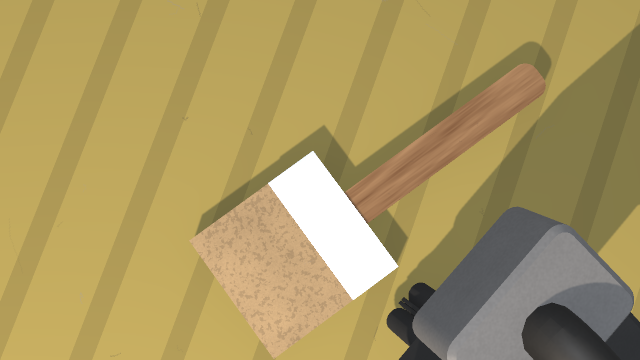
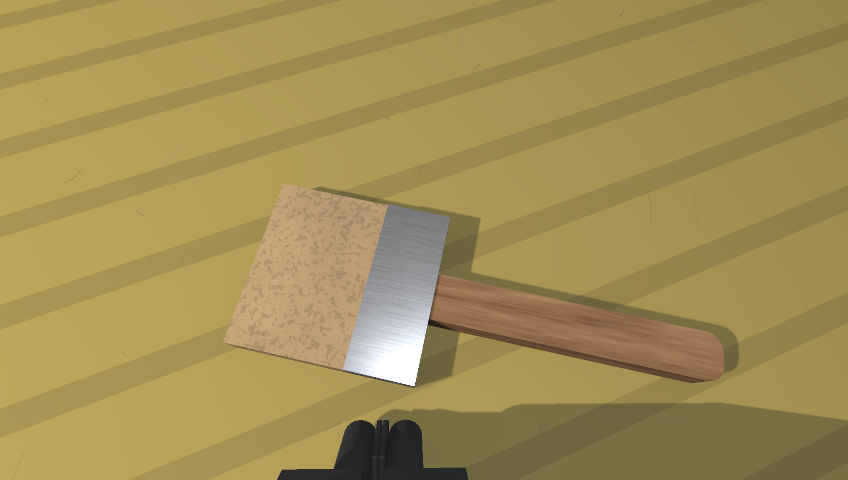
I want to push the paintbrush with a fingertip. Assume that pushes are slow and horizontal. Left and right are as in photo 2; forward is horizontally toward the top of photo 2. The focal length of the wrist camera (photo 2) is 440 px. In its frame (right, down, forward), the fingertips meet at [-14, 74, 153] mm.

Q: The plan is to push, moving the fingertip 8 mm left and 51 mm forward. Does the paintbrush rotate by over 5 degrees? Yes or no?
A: Yes
